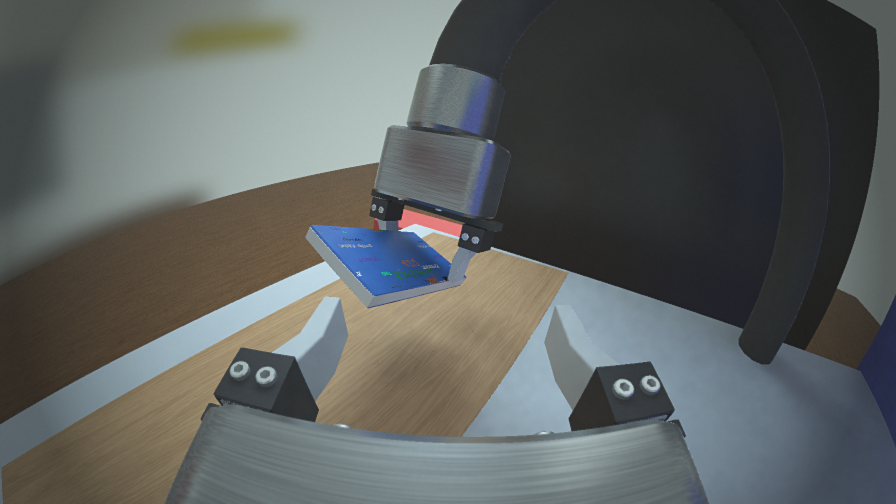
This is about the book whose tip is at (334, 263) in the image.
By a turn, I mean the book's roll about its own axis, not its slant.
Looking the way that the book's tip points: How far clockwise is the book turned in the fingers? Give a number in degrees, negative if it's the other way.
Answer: -18.9

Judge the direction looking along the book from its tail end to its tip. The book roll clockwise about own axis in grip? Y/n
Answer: no

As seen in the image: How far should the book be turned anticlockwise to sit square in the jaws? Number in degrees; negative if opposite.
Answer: 18.9
